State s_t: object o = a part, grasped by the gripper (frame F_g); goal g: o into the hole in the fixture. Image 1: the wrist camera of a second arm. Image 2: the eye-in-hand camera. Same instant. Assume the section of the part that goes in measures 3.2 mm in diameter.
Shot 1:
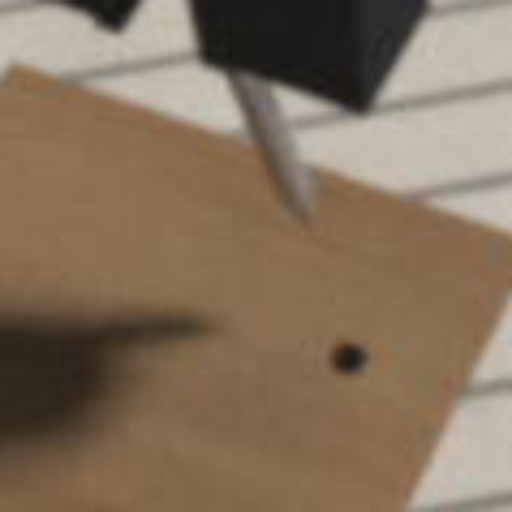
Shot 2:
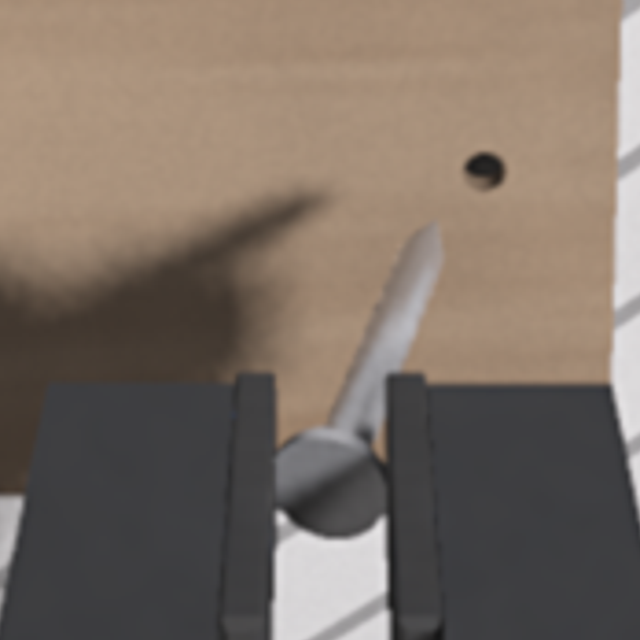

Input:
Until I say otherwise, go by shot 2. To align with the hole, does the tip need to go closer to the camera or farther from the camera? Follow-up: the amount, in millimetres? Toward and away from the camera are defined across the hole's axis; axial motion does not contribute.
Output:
4 mm farther
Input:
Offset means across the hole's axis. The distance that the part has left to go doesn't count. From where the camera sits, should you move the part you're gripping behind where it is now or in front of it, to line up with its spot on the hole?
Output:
Behind
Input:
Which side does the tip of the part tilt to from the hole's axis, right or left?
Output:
Right
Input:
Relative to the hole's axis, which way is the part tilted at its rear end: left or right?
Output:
Left
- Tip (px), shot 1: (309, 226)
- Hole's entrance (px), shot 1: (347, 358)
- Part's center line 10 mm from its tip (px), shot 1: (276, 146)
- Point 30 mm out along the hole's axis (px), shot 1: (334, 153)
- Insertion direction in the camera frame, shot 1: [0.08, 0.45, 0.89]
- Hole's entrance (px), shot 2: (484, 171)
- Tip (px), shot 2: (434, 222)
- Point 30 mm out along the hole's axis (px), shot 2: (518, 387)
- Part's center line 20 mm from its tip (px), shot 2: (373, 375)
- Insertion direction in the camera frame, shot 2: [-0.01, -0.38, 0.93]
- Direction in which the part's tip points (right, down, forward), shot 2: [0.23, -0.37, 0.90]
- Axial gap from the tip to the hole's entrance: 14 mm
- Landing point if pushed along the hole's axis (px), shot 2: (425, 136)
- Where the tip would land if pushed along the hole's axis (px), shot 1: (317, 313)
